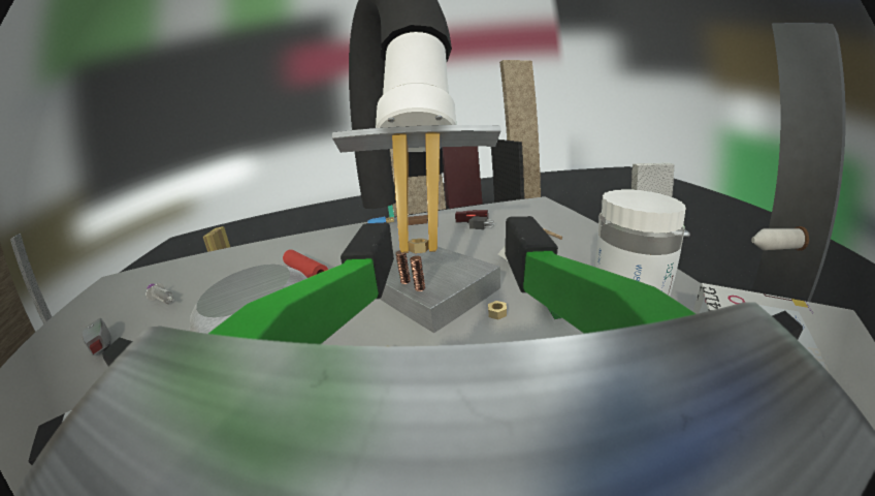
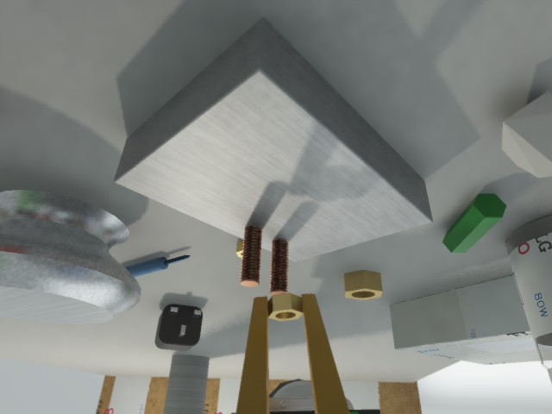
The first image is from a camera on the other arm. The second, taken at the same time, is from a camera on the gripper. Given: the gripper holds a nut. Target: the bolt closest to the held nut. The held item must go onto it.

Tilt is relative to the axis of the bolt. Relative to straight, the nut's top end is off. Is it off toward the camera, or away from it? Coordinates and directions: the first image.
away
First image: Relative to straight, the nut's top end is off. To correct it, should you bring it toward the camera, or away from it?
toward
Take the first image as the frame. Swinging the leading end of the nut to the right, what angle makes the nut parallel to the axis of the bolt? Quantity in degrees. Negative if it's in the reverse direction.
5
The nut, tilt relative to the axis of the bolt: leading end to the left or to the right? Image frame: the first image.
Left
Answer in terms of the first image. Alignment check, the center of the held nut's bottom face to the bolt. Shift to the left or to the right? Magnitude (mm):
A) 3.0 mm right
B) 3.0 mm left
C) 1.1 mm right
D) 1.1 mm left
B
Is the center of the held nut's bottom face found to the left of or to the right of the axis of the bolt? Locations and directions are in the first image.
Right
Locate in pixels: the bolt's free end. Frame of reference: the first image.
[415, 257]
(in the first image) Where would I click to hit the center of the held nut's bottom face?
[418, 250]
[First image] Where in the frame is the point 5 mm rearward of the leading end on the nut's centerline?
[418, 243]
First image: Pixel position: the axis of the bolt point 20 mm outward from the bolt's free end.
[411, 230]
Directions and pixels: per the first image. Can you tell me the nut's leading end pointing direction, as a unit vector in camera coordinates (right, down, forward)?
[0.03, 0.95, 0.30]
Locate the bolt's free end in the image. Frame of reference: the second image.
[278, 293]
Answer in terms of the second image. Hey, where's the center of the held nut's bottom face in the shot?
[284, 299]
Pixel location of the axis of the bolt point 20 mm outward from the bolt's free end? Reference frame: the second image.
[277, 343]
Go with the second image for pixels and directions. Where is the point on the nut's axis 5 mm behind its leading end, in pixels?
[285, 311]
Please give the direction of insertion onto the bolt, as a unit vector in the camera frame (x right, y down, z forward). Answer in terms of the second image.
[0.03, -0.87, 0.50]
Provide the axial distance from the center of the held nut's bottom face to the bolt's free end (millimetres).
3.4
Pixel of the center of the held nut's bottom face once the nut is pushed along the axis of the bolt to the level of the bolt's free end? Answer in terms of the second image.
[284, 291]
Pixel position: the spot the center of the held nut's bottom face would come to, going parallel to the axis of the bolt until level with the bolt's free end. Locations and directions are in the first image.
[419, 254]
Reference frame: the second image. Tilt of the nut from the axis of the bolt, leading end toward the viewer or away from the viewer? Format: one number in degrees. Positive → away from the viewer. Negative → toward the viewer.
5
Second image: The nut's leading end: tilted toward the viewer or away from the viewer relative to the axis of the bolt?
Away
